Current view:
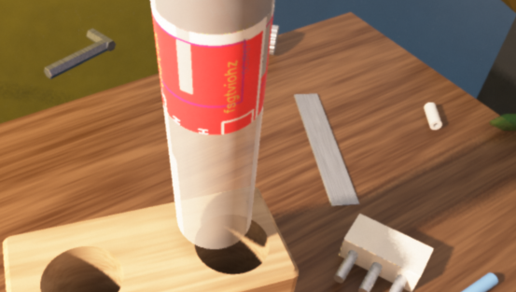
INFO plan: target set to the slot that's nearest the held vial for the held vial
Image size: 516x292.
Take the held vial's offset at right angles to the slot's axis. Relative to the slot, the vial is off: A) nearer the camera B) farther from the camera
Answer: B
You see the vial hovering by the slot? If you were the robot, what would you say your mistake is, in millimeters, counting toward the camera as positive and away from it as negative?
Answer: -6.0 mm
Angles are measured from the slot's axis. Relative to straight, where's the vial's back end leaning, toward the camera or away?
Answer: It's leaning toward the camera.
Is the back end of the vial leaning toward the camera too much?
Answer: Yes
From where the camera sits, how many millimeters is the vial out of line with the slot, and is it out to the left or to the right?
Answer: 6.6 mm, to the left
